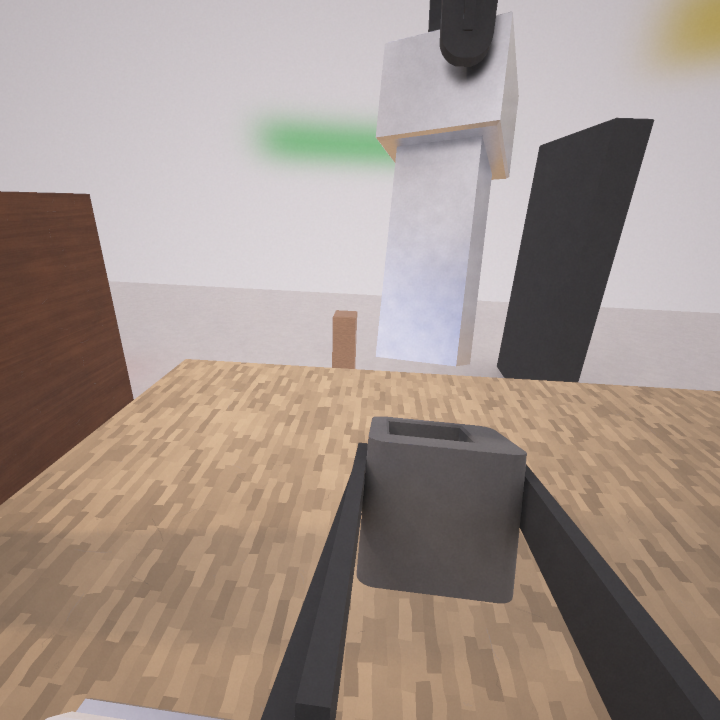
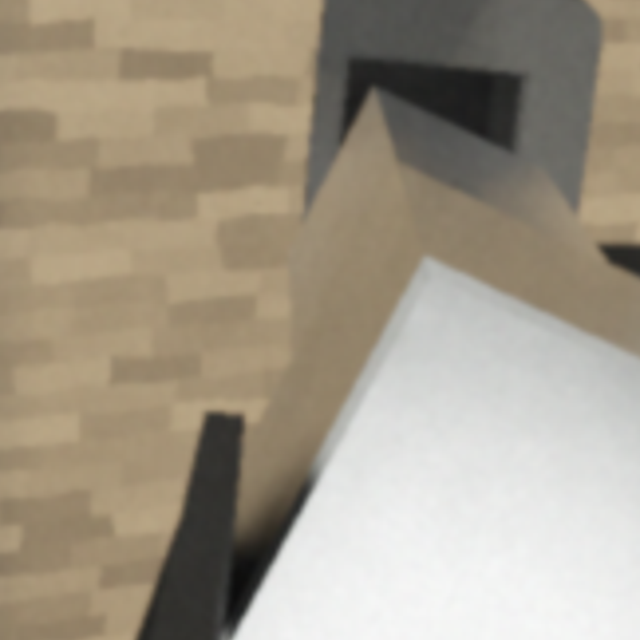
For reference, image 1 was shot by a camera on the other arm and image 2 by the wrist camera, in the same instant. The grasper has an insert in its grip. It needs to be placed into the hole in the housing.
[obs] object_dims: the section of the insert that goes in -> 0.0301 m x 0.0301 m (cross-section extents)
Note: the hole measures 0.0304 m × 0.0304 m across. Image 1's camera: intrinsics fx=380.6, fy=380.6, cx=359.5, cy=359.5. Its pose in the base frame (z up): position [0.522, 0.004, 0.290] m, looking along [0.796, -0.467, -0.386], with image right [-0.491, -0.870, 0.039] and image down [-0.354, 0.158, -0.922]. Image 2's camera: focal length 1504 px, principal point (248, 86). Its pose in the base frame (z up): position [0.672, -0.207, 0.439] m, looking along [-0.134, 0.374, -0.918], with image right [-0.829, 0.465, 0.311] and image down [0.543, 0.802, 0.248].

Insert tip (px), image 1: (425, 360)
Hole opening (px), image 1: (428, 429)
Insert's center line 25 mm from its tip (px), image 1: (432, 297)
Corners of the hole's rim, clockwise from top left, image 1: (388, 418), (459, 425), (477, 442), (389, 433)
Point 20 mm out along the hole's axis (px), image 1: (432, 378)
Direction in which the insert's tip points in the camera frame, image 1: [-0.10, 0.99, 0.06]
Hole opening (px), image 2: (426, 150)
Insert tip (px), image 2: (415, 210)
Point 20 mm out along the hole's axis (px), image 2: (433, 181)
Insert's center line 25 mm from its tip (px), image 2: (430, 260)
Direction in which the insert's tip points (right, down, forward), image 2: [0.02, -0.20, 0.98]
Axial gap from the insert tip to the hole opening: 27 mm
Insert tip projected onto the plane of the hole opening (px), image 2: (407, 166)
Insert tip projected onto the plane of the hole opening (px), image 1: (419, 427)

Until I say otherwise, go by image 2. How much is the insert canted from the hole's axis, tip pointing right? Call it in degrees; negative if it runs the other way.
-2

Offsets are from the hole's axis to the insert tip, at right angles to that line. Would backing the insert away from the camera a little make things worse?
Yes

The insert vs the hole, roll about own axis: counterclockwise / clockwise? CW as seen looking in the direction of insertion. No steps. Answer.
Clockwise

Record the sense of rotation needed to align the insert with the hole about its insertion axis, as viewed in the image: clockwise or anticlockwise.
anticlockwise

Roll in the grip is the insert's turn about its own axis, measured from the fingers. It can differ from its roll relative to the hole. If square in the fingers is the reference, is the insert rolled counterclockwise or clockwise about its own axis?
Clockwise

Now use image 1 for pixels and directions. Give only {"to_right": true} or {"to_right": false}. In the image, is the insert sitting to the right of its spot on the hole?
{"to_right": false}
